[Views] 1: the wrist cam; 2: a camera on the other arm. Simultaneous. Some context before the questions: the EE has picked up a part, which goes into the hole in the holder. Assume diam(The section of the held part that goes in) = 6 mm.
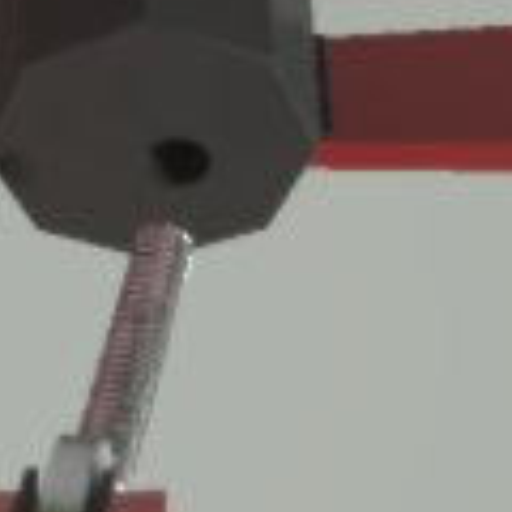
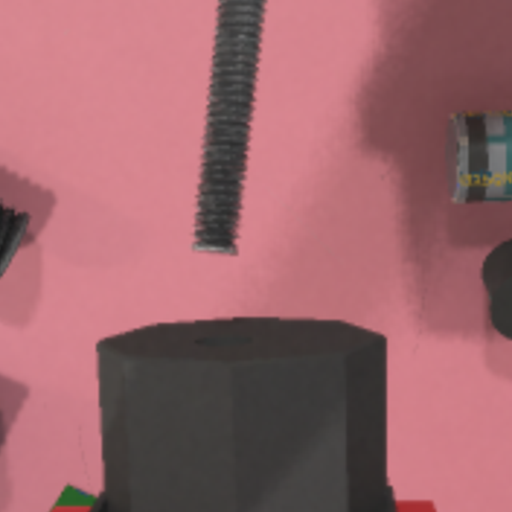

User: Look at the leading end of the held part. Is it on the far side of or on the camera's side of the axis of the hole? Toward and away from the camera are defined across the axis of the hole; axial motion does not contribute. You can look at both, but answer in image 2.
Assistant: Far side

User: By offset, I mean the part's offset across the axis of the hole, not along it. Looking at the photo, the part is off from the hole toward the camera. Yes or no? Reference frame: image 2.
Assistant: No

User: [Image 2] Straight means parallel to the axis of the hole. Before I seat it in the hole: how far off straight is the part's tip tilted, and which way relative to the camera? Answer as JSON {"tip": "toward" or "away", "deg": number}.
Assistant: {"tip": "toward", "deg": 9}

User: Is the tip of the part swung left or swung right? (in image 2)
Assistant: It's swung left.

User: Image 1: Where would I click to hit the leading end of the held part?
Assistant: (164,243)

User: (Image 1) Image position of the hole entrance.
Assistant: (177,162)

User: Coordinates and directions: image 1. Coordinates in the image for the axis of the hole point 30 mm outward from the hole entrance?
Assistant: (176,393)

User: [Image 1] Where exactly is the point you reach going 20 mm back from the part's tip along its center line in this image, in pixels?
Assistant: (125,381)

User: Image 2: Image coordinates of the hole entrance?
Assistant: (224,341)

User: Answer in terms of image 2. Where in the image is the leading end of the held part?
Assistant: (213,253)

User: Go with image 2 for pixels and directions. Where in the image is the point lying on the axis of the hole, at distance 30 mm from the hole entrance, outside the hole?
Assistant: (215,81)

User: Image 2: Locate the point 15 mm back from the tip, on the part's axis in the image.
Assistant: (228,125)

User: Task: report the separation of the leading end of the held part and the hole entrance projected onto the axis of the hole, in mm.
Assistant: 10.3

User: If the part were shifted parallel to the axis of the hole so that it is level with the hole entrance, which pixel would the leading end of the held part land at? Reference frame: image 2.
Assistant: (216,339)

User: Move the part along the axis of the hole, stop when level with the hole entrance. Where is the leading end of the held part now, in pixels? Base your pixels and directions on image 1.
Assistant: (165,169)
